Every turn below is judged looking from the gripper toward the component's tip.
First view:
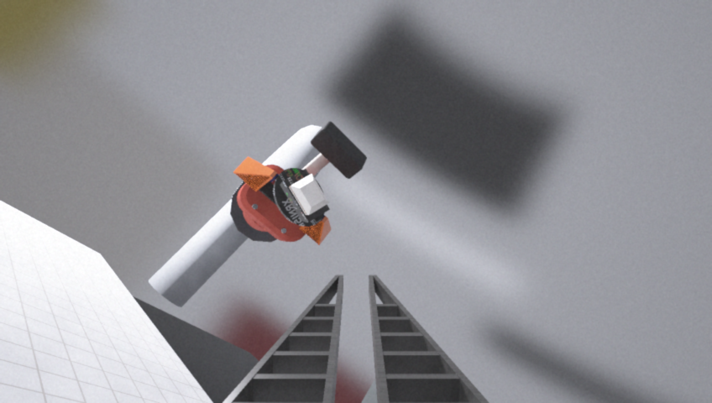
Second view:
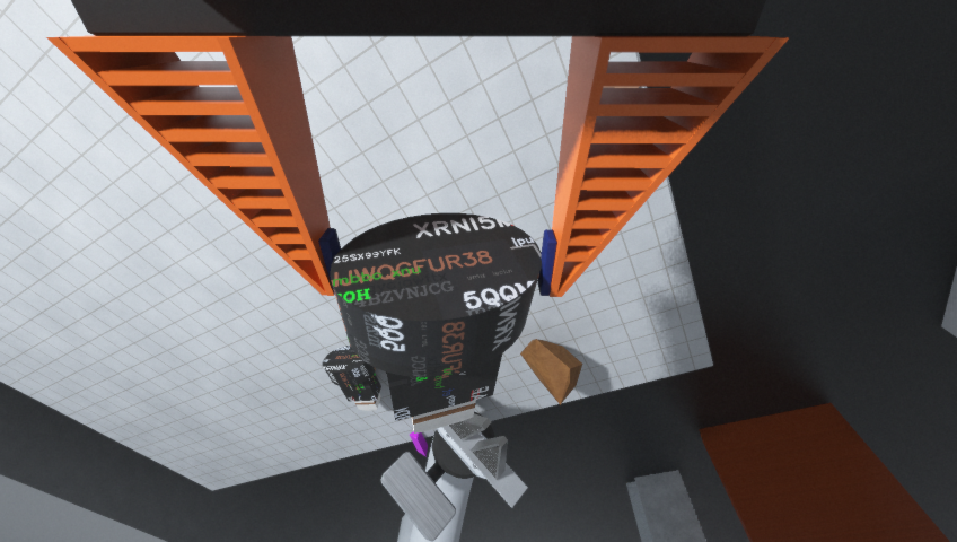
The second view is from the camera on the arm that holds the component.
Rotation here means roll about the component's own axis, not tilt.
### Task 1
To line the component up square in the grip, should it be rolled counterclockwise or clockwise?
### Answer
Clockwise
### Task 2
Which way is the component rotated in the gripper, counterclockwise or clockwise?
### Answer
Counterclockwise
